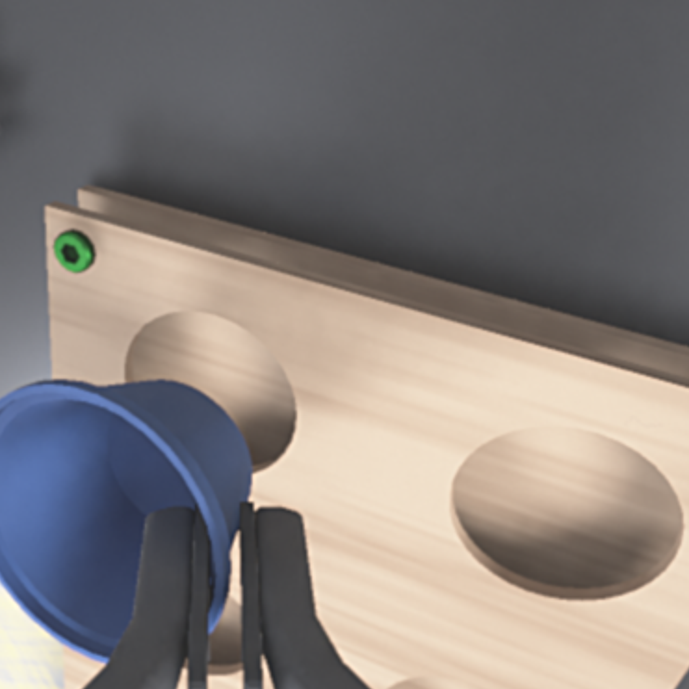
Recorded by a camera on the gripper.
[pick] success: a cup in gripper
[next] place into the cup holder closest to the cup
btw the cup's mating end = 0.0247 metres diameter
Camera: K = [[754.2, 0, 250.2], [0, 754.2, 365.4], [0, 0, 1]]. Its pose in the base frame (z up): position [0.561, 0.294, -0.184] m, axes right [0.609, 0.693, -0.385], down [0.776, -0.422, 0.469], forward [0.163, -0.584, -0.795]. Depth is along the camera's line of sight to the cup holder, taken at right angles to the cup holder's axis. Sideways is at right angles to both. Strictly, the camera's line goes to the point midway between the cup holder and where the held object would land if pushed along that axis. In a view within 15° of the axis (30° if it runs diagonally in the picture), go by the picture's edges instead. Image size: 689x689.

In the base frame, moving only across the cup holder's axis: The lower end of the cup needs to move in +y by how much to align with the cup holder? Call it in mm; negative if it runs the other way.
+2.1
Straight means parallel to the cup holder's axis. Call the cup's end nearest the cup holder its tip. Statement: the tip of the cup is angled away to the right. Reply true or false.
true
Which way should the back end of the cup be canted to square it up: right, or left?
It should be canted right.
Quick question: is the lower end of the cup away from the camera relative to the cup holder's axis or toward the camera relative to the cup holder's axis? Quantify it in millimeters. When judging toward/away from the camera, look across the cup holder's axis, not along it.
2.7 mm away
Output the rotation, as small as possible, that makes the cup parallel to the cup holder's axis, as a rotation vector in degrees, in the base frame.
[3, 9, 0]
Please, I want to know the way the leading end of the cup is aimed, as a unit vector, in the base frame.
[0.16, -0.06, -0.99]
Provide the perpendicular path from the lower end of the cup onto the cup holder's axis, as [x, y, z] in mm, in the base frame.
[-3.0, 2.1, 0.0]
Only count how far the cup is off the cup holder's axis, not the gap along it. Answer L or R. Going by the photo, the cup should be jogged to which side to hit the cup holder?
L
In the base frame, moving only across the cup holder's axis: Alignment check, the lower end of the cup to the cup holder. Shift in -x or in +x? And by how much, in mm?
3.0 mm -x
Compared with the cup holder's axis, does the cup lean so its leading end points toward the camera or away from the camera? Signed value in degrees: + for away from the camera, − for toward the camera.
+6
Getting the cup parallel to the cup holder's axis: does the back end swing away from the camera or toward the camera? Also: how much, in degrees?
6 degrees away
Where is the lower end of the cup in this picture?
(176, 459)
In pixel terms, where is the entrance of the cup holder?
(207, 398)
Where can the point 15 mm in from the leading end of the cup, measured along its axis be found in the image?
(115, 508)
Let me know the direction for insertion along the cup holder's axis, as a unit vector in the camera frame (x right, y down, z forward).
[0.38, -0.47, 0.80]
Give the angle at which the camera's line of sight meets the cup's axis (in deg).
41
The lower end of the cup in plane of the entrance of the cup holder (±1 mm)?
No
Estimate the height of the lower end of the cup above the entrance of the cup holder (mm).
11.6
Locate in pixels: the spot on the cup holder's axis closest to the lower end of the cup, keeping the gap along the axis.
(172, 438)
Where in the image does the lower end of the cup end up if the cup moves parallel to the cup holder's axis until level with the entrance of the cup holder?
(210, 417)
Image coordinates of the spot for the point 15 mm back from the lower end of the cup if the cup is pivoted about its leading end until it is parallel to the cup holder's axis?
(122, 525)
